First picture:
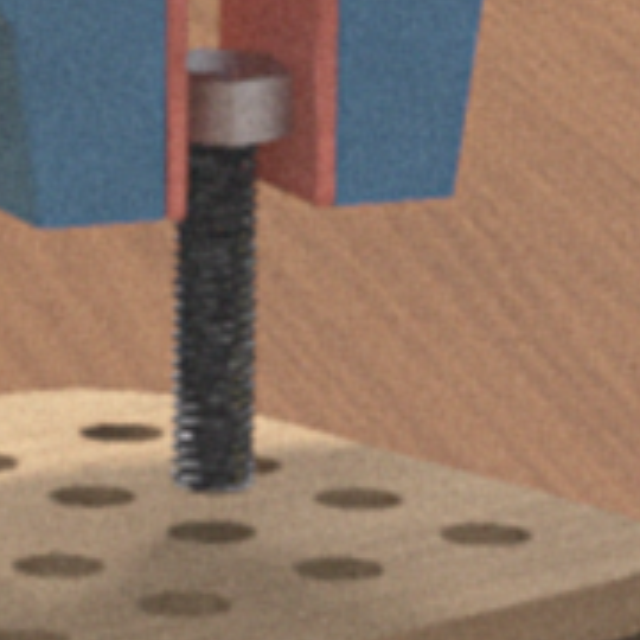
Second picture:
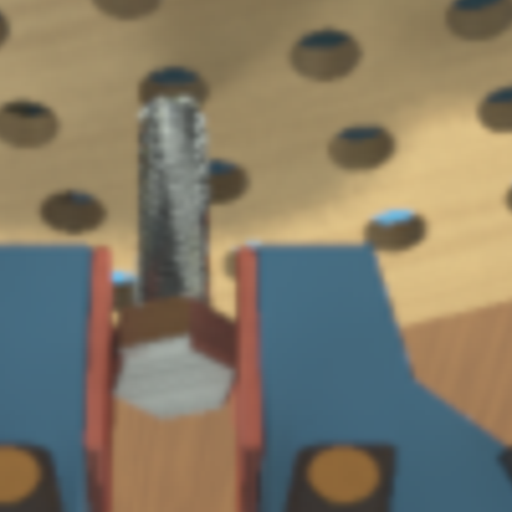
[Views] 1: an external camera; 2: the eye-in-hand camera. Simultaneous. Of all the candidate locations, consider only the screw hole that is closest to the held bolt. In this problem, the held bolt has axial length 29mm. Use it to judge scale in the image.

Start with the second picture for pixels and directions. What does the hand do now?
It's lined up and straight, so slide it straight in.
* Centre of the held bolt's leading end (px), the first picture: (212, 485)
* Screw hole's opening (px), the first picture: (212, 531)
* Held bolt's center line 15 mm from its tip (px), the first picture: (215, 270)
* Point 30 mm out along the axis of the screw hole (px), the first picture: (218, 100)
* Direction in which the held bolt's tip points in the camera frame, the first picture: [-0.01, 0.97, 0.23]
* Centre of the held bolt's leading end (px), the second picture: (173, 118)
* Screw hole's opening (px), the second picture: (173, 92)
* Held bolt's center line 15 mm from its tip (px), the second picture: (173, 245)
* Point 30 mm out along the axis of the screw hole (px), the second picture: (173, 356)
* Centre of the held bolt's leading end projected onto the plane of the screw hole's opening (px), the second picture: (173, 92)
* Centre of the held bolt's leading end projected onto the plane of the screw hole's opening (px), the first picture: (211, 531)
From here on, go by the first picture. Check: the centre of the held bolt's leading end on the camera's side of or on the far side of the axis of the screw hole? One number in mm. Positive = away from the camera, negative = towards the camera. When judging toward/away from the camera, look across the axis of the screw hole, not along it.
0.0
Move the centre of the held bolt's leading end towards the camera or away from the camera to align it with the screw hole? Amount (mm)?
0.0 mm
